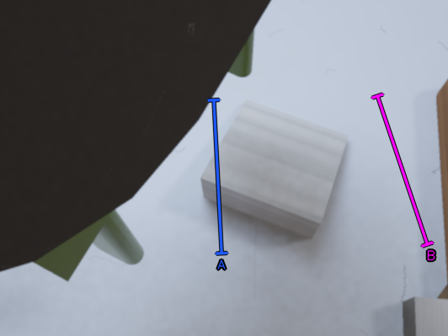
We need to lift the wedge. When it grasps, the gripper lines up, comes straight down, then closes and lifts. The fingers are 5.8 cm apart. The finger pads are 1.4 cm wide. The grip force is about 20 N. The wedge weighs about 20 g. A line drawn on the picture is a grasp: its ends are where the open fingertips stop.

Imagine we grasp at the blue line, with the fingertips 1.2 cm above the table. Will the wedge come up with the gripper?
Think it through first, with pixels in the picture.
Open fingertips: (213, 100) and (221, 253)
Way in: clear.
The fingers overlap it by 0.9 cm from their tips.
They meet a corner or a slope.
That's too steep for friction to hold.
Answer: No
